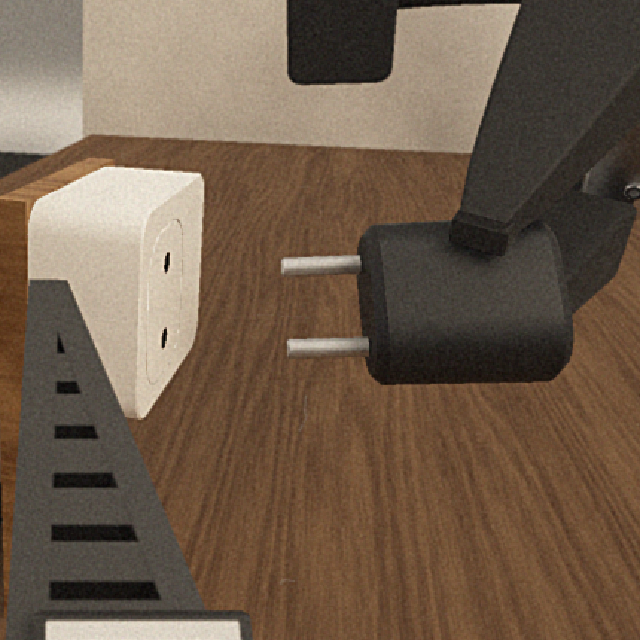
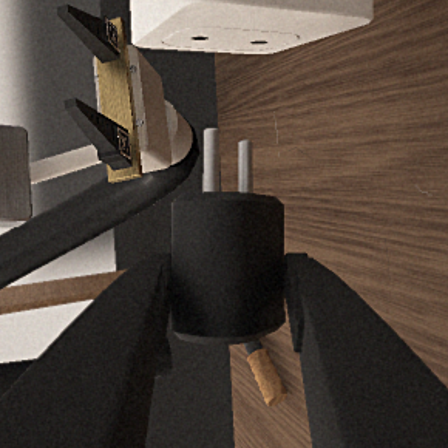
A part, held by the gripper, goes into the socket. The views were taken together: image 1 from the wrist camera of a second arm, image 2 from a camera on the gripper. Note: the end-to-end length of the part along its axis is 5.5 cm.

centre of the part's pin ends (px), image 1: [284, 308]
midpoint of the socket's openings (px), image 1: [165, 300]
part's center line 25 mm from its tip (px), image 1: [400, 303]
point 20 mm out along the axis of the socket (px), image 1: [250, 312]
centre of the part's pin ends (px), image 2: [229, 135]
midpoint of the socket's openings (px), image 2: [230, 40]
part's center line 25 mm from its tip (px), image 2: [229, 221]
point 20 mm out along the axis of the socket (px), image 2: [231, 110]
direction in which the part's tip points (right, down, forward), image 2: [0.00, -0.99, 0.12]
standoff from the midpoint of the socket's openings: 27 mm
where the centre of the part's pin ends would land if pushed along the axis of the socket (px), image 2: [228, 39]
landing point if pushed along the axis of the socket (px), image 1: [167, 293]

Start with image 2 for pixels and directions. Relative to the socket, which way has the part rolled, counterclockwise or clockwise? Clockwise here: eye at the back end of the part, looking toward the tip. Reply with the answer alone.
clockwise

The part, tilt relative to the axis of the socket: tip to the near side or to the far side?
far side

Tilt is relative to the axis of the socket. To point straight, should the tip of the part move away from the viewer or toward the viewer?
toward

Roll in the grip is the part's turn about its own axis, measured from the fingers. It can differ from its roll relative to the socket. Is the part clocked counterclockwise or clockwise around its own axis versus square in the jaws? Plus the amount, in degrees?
31° counterclockwise

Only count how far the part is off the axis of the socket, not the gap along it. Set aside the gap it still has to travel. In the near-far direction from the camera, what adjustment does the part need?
Move it farther from the camera.

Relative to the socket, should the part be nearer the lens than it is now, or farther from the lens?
Farther

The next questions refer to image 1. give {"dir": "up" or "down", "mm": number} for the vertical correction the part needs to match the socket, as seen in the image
{"dir": "down", "mm": 2}
